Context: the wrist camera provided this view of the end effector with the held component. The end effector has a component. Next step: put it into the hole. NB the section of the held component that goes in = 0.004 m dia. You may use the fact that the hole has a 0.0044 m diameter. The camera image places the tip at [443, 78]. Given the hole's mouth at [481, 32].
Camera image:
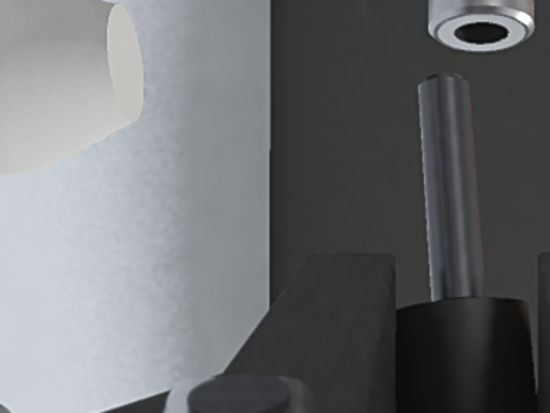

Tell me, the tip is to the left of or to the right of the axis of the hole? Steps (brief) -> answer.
Tip at [443, 78], hole at [481, 32]
Gap along the axis ≈ 3.6 mm
Pushed straight in, it lands at [443, 37]
Its miss has a component of 38.2 px left
Scale that way ≈ 12.58 px/mm
Offset = 38.2 / 12.58 = 3.0 mm
=> left

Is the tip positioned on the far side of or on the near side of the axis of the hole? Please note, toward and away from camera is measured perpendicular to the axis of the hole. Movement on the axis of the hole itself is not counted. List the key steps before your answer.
Tip at [443, 78], hole at [481, 32]
Gap along the axis ≈ 3.6 mm
Pushed straight in, it lands at [443, 37]
Its miss has a component of 4.2 px to the far side
Scale that way ≈ 5.17 px/mm
Offset = 4.2 / 5.17 = 0.8 mm
=> far side

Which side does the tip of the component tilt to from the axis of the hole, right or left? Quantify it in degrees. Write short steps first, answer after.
Tip at [443, 78]
20 mm back along its center line: [461, 337]
If it were straight, that would be at [442, 336]
The difference has a component of 18.6 px right
At about 13.81 px/mm, that's 18.6 / 13.81 = 1.3 mm
Its tail end leans asin(1.3 / 20) = 4° that way, so its tip points left
=> left, 4°

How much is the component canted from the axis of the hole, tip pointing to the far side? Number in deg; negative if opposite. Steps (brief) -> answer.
If it were straight, the component would be seen about 68° from end-on
It's seen about 71° from end-on
Its tail end leans 71 - 68 = 3° to the far side, so its tip points to the near side
=> -3
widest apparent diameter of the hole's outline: 55 px
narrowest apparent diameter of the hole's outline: 23 px
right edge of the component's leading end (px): [460, 77]
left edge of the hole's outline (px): [453, 33]
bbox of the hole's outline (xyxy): [453, 21, 509, 44]
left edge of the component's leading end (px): [425, 79]
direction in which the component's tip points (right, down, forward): [-0.07, -0.94, 0.34]
